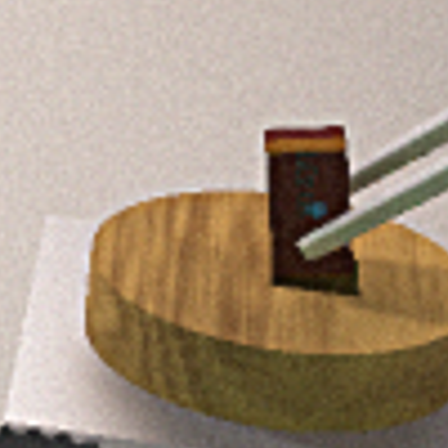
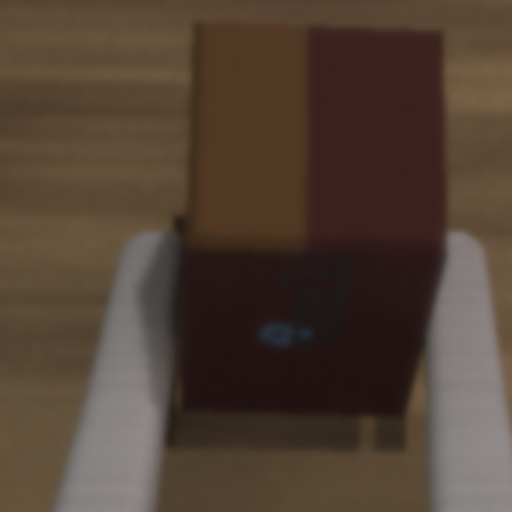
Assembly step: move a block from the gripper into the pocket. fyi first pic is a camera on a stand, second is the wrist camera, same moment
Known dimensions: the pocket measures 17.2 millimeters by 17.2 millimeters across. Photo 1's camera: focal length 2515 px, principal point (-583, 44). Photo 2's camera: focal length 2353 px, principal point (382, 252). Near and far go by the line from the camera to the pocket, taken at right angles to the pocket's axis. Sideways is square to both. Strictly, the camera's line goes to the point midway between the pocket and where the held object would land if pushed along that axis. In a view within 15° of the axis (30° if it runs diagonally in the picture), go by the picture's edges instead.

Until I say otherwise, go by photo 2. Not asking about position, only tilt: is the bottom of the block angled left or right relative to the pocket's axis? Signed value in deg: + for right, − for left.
-6.5
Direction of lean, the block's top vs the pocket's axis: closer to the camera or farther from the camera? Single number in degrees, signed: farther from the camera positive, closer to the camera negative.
8.2
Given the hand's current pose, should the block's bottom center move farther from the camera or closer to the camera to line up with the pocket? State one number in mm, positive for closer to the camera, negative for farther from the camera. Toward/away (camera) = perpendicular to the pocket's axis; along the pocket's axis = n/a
0.7
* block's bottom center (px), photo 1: (311, 263)
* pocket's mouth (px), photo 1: (314, 273)
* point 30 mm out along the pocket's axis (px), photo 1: (332, 139)
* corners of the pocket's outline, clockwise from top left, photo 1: (270, 250), (357, 260), (359, 297), (270, 285)
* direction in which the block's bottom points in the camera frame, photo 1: [0.13, 0.96, 0.24]
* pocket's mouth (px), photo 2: (287, 332)
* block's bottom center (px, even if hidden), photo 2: (293, 314)
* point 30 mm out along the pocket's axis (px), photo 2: (267, 202)
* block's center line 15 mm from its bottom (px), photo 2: (306, 220)
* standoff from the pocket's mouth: 1.9 mm
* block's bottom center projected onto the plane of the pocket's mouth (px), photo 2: (294, 322)
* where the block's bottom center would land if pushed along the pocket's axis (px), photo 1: (310, 271)
